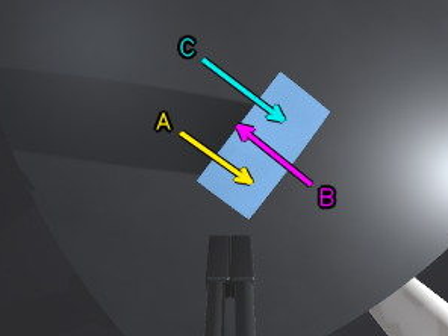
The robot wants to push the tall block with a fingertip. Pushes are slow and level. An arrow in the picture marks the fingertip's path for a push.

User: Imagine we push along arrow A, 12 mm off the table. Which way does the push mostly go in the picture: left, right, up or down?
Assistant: right

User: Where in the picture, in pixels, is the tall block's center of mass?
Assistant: (253, 143)

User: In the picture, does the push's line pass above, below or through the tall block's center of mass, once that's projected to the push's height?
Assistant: Below it

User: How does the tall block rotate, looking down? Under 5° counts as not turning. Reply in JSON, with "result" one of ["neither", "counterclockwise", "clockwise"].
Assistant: {"result": "counterclockwise"}
